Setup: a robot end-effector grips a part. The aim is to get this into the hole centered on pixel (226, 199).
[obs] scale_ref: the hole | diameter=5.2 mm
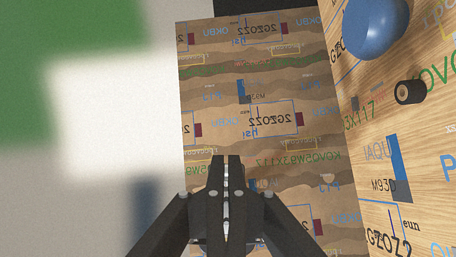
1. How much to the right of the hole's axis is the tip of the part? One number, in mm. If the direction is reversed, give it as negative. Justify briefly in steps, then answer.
Tip at [226, 184], hole at [226, 199]
Gap along the axis ≈ 13.7 mm
Pushed straight in, it lands at [226, 189]
Its miss has a component of 0.1 px to the left
Scale that way ≈ 1.23 px/mm
Offset = 0.1 / 1.23 = 0.1 mm
=> -0.1
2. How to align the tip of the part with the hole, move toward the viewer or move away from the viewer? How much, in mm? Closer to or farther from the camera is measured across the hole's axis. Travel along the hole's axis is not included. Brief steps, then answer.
Tip at [226, 184], hole at [226, 199]
Gap along the axis ≈ 13.7 mm
Pushed straight in, it lands at [226, 189]
Its miss has a component of 10.0 px away from the viewer
Scale that way ≈ 1.23 px/mm
Offset = 10.0 / 1.23 = 8.1 mm
=> 8.1 mm toward
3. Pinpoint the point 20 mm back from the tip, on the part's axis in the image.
[226, 175]
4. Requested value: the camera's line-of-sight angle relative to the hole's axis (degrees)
14
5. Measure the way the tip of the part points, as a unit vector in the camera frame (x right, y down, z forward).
[-0.01, 0.50, 0.86]
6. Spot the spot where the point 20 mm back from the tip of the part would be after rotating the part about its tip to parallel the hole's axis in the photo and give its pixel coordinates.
[226, 175]
